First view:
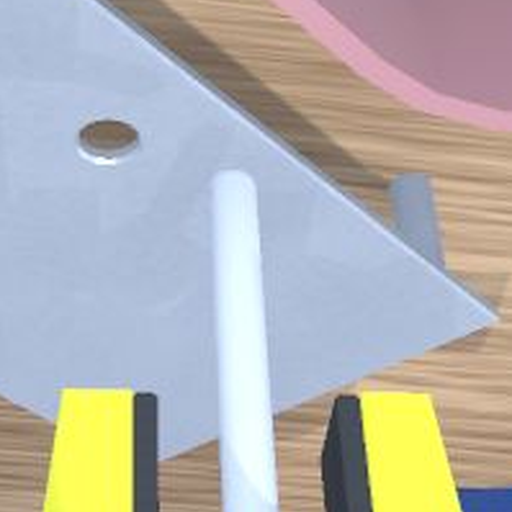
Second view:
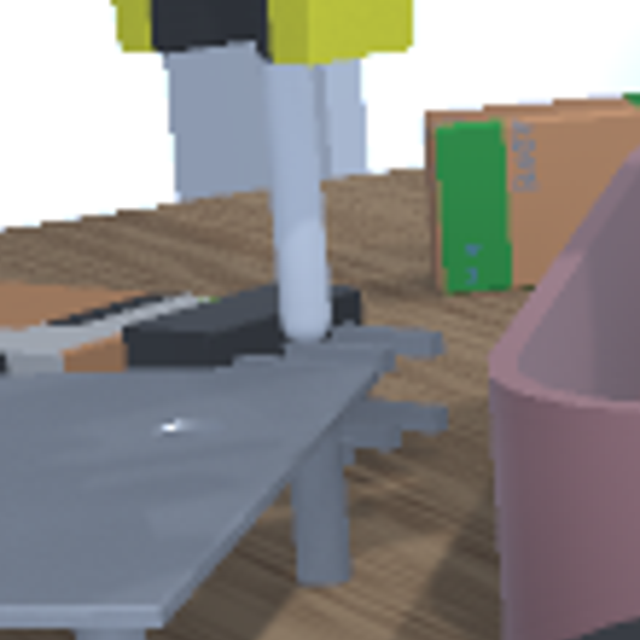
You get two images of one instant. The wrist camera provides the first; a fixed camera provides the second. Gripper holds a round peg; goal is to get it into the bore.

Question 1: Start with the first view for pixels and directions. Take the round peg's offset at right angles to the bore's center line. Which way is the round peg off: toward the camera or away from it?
Toward the camera, 5.0 mm.

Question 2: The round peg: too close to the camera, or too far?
Too close

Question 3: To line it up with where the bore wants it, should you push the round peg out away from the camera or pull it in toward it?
Push out

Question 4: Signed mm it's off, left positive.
-11.2 mm

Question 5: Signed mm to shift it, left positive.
11.2 mm
